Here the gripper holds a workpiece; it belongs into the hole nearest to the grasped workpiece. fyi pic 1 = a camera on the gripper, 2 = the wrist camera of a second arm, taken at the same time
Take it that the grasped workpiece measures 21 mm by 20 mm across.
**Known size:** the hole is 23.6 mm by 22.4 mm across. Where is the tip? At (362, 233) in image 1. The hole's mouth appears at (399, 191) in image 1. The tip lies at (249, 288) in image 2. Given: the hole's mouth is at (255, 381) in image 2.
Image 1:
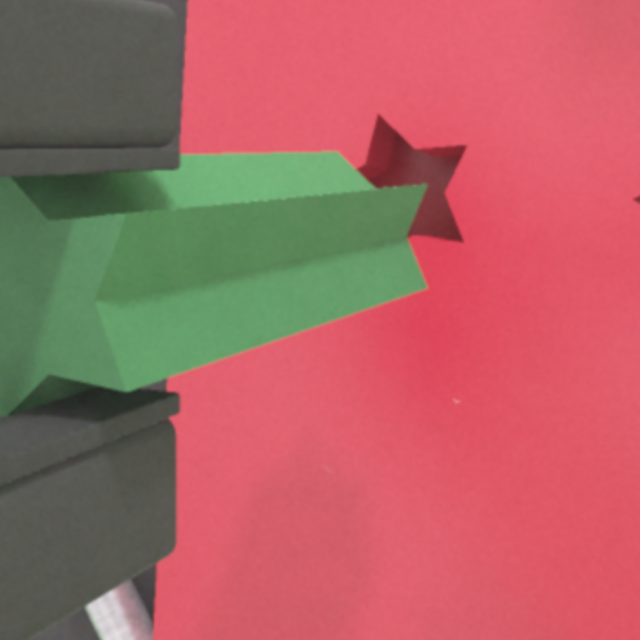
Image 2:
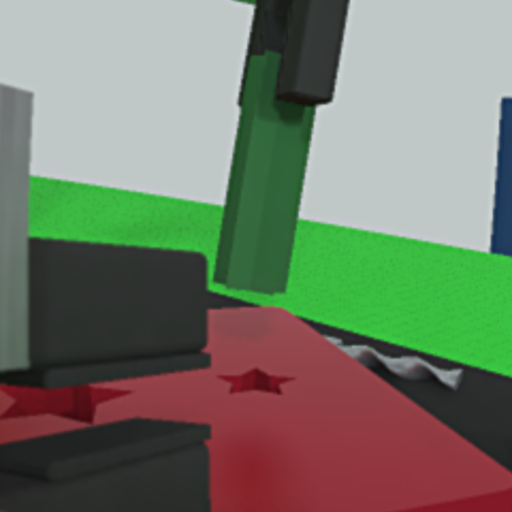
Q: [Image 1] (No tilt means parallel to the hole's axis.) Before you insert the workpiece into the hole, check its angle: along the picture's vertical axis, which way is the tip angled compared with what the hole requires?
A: Up
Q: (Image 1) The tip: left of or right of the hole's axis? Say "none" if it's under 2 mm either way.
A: none
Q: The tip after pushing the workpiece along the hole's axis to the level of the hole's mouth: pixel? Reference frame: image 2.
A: (247, 374)
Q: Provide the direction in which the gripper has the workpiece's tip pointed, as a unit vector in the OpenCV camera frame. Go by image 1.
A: [0.41, 0.00, 0.91]
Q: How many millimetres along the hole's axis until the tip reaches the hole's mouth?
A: 25.1 mm
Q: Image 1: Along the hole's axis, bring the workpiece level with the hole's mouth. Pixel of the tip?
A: (400, 235)
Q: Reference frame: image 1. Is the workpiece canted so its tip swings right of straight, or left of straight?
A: Right
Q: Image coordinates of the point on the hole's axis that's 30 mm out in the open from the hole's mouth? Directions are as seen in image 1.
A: (351, 180)
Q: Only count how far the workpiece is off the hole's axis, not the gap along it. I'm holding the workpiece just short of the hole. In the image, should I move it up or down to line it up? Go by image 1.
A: up
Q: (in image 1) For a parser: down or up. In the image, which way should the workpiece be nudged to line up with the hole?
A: up
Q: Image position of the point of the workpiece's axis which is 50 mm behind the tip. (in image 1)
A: (139, 275)
